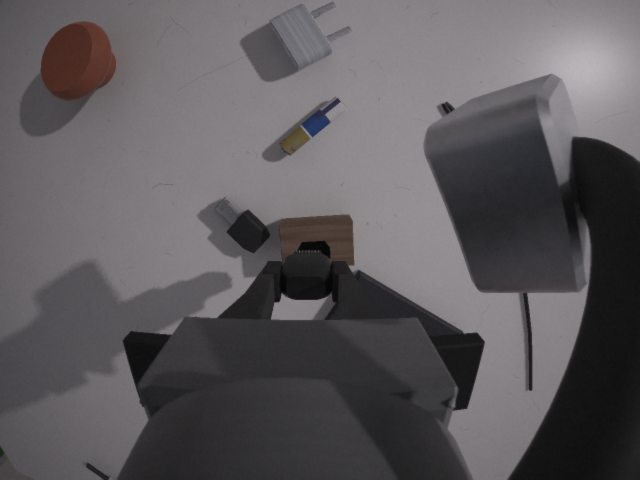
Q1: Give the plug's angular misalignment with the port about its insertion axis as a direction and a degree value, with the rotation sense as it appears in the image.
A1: clockwise 4 deg
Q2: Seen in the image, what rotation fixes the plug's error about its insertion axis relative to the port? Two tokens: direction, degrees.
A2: anticlockwise 4
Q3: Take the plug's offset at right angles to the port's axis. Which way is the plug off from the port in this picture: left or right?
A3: left
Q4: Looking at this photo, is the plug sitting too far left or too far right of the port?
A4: It's sitting too far left.
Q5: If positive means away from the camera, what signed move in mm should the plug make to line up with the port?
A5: +1.6 mm
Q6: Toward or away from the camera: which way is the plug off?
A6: Toward the camera
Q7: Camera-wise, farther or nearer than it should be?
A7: Nearer
